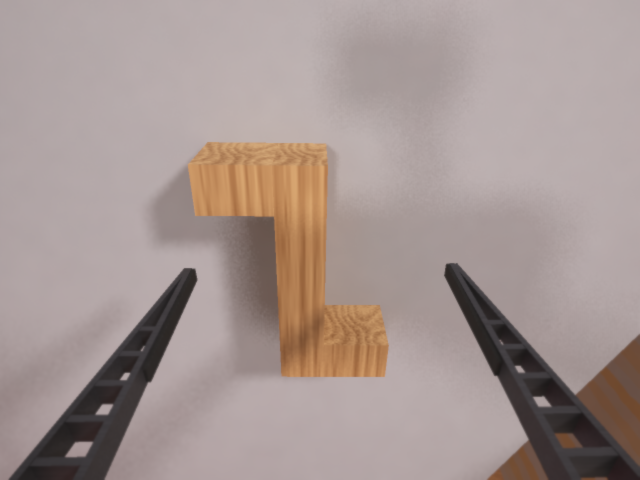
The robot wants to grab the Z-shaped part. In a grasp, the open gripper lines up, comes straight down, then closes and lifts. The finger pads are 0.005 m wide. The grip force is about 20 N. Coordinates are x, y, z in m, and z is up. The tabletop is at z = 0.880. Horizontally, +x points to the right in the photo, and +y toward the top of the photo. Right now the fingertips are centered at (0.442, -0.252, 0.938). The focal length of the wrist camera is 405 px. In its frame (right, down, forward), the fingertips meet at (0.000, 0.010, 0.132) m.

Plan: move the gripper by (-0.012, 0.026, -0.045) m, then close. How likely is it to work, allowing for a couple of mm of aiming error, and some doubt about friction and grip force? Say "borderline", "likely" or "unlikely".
unlikely

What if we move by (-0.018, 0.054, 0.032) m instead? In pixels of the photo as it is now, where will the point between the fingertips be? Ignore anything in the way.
(226, 124)

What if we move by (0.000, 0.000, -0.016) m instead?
(320, 247)

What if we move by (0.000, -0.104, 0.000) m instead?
(320, 466)
